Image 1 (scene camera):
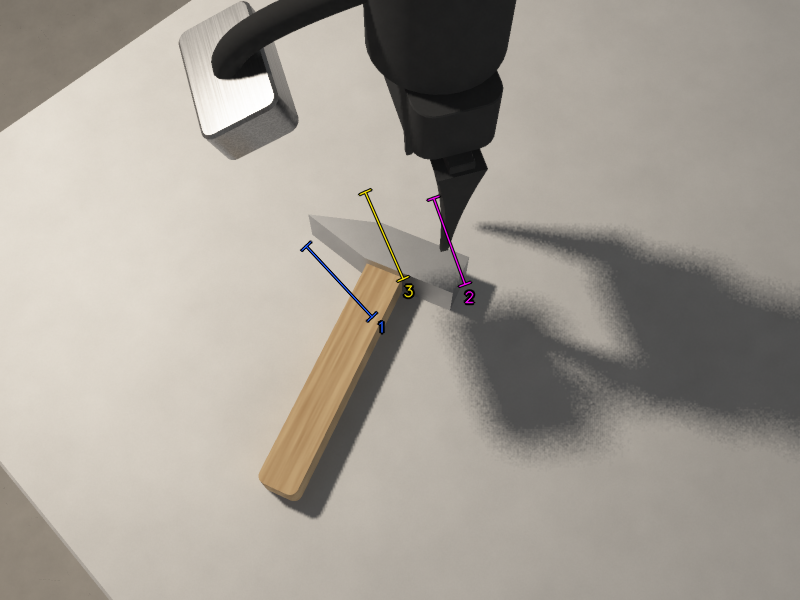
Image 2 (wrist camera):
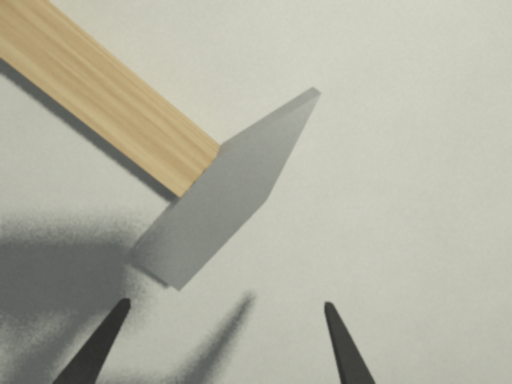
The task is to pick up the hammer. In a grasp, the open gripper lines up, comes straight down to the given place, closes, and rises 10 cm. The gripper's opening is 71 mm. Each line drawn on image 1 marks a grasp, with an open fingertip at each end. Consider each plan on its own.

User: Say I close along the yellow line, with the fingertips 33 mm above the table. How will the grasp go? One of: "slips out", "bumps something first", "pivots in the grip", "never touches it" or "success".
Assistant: never touches it

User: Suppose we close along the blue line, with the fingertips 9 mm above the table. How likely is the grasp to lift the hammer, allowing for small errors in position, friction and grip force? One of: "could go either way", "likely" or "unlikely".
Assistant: unlikely

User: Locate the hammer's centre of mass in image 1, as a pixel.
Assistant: [393, 269]
